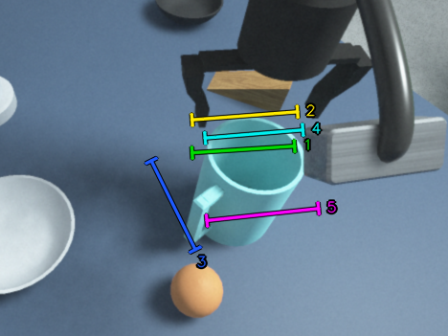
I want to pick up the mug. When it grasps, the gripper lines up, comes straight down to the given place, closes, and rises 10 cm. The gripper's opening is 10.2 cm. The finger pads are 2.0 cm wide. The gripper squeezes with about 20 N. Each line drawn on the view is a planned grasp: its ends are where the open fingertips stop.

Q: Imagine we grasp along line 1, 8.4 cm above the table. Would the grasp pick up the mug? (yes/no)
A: yes
